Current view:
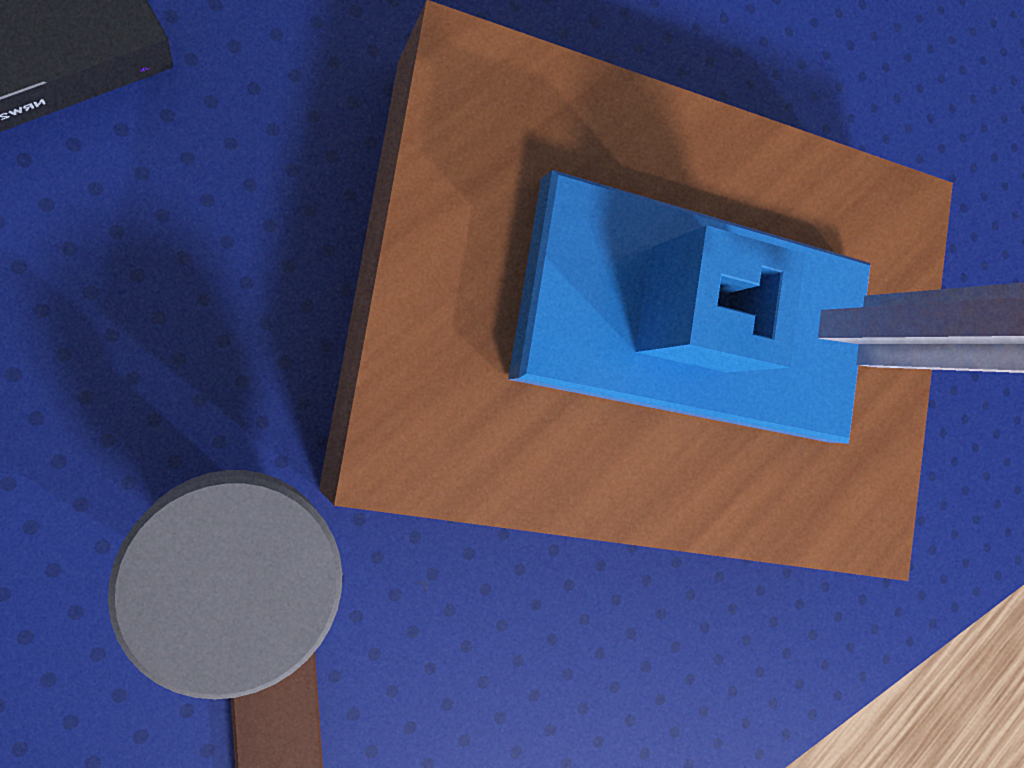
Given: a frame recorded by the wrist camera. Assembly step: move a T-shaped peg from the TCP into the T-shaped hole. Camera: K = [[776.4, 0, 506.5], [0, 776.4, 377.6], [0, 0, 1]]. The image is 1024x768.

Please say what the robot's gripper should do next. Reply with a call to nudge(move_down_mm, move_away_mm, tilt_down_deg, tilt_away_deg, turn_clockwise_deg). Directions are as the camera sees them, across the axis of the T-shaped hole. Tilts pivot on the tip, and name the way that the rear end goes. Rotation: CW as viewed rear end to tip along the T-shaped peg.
nudge(-7.4, -6.5, -4, 3, 4)

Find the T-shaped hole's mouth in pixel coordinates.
(749, 297)

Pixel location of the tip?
(848, 328)

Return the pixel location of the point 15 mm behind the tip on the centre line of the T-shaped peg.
(929, 326)

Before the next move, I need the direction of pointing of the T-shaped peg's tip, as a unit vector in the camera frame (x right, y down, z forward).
[-0.28, -0.04, 0.96]

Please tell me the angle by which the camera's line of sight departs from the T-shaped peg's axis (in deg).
40 degrees

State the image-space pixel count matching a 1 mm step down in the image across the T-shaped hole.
6.1

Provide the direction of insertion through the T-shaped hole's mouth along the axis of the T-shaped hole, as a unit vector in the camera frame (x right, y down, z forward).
[-0.33, 0.04, 0.94]

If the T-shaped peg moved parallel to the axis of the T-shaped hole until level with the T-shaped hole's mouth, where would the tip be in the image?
(789, 336)

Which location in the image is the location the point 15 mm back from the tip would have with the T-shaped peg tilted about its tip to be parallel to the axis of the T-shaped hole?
(932, 317)

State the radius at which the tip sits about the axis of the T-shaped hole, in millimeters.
10 mm
